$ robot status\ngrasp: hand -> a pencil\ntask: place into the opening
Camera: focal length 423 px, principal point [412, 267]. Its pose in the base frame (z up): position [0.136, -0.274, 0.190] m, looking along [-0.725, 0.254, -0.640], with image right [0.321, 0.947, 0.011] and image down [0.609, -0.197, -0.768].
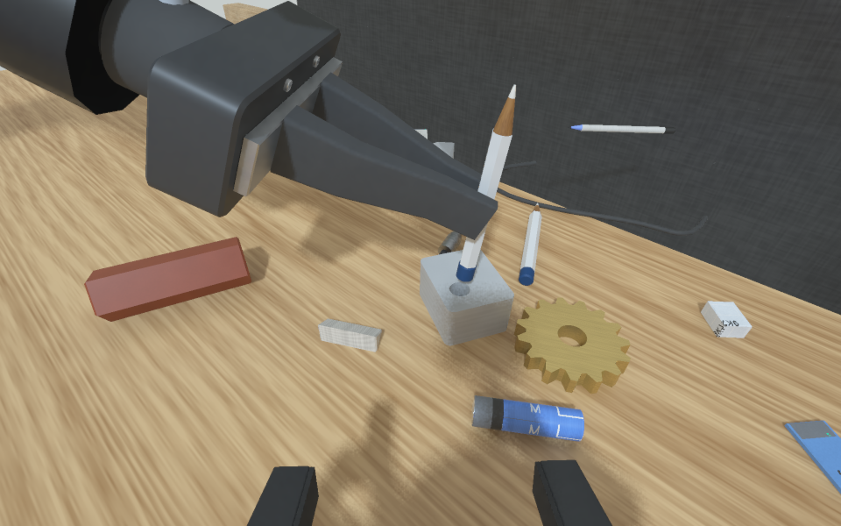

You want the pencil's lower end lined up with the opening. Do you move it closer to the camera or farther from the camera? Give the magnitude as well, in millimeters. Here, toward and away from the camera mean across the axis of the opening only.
1.4 mm closer
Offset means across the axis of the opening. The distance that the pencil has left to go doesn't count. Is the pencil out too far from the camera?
Yes
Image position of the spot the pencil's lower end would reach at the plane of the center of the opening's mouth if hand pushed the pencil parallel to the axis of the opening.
[462, 287]
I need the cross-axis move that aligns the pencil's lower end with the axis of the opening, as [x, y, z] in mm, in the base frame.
[0.4, -2.1, 0.0]
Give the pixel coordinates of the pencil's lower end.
[464, 277]
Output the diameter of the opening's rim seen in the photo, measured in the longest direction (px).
21
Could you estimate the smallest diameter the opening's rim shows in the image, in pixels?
14
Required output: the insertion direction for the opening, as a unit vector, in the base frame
[0.00, 0.00, -1.00]
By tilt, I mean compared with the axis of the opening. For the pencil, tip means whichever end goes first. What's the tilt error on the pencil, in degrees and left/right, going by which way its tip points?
6° left
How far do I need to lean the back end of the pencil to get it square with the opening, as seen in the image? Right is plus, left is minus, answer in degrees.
-6°
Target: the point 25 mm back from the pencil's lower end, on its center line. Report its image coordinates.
[473, 241]
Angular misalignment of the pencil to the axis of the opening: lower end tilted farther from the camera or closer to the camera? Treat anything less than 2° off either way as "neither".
neither
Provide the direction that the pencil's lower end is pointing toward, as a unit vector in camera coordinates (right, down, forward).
[-0.12, 0.77, 0.63]
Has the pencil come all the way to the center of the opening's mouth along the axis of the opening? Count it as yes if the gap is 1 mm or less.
No
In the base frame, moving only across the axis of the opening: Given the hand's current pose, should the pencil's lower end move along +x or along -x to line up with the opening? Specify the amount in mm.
0.4 mm +x
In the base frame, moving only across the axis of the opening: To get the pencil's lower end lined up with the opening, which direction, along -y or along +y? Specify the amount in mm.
2.1 mm -y
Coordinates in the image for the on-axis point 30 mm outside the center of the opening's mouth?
[464, 246]
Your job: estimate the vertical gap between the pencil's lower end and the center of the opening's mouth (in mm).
7.9
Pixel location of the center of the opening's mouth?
[459, 289]
